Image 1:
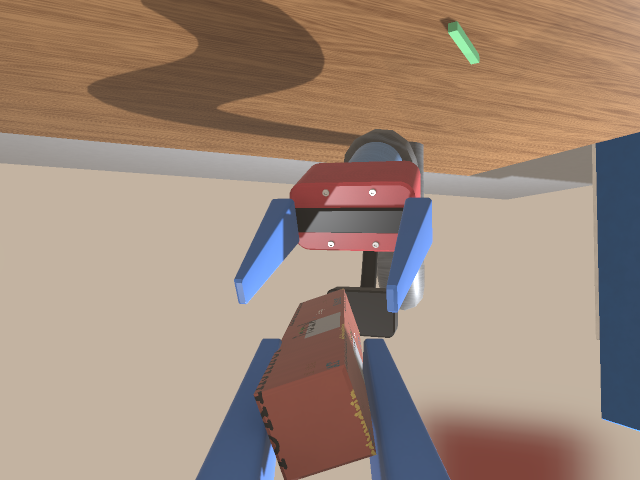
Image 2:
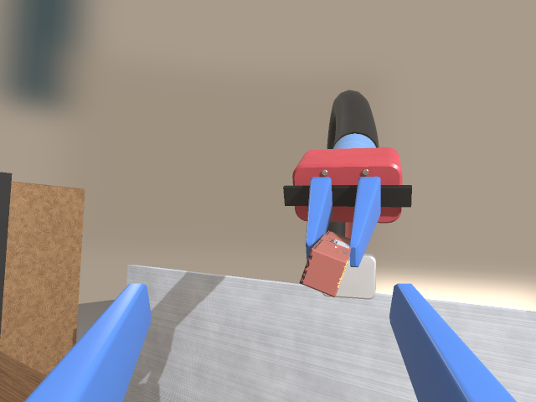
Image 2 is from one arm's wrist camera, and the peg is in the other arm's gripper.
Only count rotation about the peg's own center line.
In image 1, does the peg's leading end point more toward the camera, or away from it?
away
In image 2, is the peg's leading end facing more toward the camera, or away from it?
toward
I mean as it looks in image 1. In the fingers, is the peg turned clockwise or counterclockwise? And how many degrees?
counterclockwise, 19 deg
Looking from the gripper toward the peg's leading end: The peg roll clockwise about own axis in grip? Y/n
no
